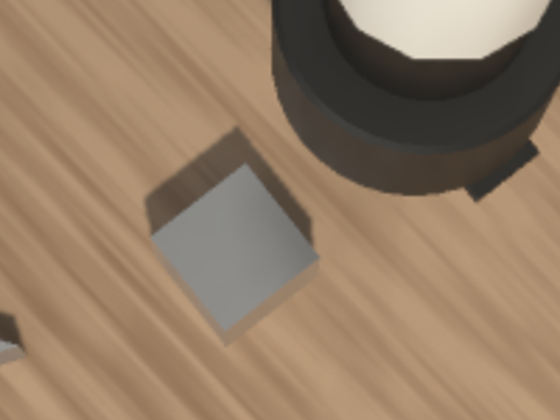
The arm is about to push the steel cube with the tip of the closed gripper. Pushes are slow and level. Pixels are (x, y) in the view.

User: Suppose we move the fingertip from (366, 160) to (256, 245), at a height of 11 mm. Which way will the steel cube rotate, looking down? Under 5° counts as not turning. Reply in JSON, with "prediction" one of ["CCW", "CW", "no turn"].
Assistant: {"prediction": "no turn"}
